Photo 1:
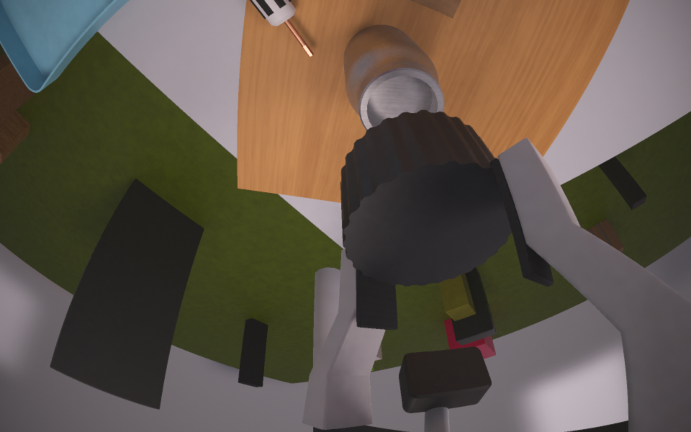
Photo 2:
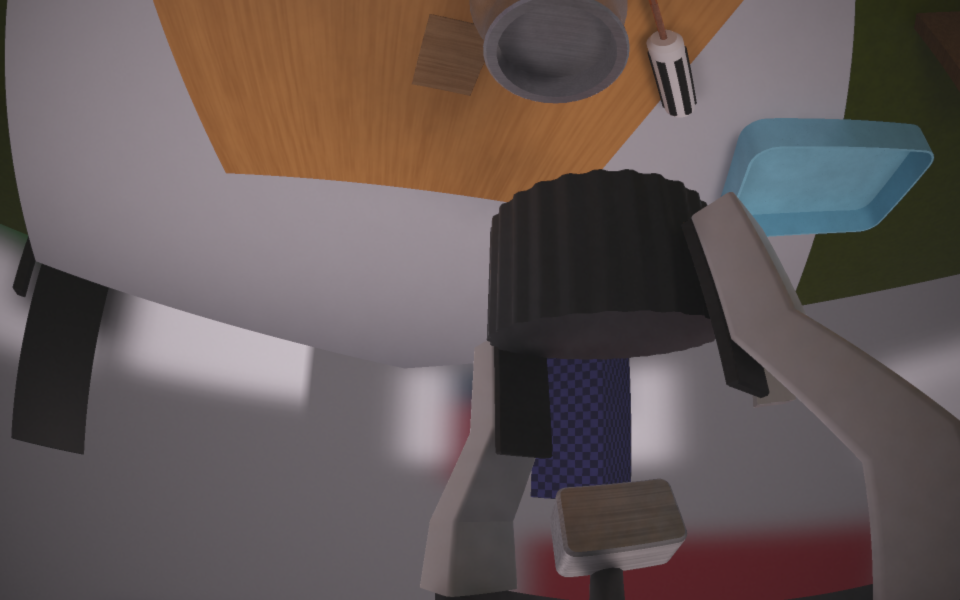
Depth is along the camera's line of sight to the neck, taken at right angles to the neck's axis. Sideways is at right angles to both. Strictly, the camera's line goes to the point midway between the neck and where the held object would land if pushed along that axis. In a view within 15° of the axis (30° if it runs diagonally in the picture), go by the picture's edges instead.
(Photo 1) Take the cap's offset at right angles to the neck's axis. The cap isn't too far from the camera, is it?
No, it isn't.
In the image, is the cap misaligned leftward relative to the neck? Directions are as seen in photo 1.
Yes
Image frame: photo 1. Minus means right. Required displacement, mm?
-4.9 mm
